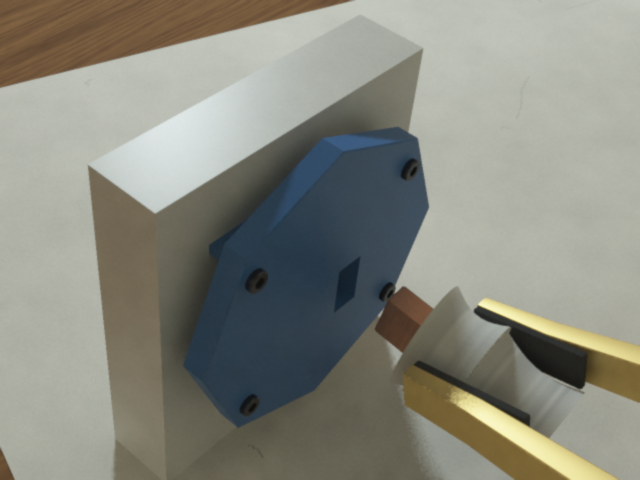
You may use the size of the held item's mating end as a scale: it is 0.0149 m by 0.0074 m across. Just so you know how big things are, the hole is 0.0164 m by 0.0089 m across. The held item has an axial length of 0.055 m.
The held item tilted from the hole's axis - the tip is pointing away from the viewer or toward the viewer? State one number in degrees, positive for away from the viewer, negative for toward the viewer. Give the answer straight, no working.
-10
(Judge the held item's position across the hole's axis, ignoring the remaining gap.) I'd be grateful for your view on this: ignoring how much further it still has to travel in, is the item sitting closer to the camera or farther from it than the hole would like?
farther
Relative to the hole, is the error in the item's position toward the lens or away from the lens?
Away from the lens
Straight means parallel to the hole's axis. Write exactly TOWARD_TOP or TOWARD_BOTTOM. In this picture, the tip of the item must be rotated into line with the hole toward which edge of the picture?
TOWARD_BOTTOM
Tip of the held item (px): [388, 307]
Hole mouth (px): [347, 284]
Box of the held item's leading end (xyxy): [374, 286, 402, 328]
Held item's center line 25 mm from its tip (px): [459, 364]
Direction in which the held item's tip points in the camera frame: [-0.75, -0.60, 0.27]
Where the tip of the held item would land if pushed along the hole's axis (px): [363, 290]
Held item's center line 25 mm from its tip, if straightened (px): [460, 357]
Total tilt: 11 degrees
